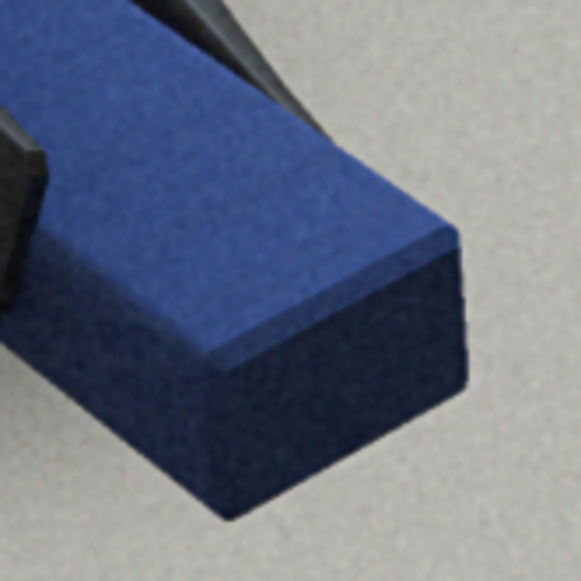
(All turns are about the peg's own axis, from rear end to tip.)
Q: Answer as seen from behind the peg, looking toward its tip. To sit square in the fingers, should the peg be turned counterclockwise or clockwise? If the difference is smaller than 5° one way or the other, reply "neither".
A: Counterclockwise

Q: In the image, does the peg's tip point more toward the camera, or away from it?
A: Toward

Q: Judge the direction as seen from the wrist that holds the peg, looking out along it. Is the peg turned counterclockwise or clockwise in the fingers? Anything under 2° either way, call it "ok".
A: Clockwise
